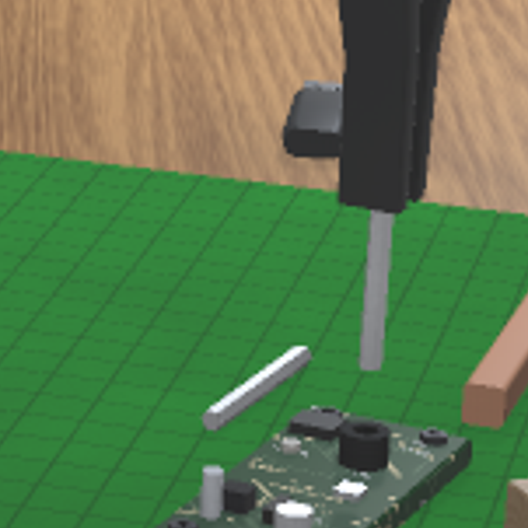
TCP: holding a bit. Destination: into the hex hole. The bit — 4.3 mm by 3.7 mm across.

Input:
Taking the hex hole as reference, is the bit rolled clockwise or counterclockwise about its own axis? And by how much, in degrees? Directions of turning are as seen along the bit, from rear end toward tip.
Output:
Can't tell exactly from this view: probably between 8.0° clockwise and 59.0° counterclockwise. A closer look or another angle would help.
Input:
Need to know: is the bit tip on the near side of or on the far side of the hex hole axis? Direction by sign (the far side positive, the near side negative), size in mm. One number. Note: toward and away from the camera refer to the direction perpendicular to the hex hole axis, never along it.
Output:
0.0
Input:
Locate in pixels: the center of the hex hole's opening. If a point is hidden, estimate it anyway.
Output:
(365, 429)
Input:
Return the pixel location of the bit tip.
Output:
(369, 367)
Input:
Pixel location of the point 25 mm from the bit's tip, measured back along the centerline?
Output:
(380, 231)
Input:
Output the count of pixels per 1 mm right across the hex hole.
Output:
5.7
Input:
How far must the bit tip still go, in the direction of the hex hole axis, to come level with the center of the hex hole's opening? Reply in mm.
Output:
11.5 mm
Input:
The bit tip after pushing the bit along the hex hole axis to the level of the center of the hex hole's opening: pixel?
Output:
(365, 429)
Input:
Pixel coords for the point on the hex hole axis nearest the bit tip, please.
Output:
(370, 367)
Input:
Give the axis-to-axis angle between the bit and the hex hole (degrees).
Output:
0.4°
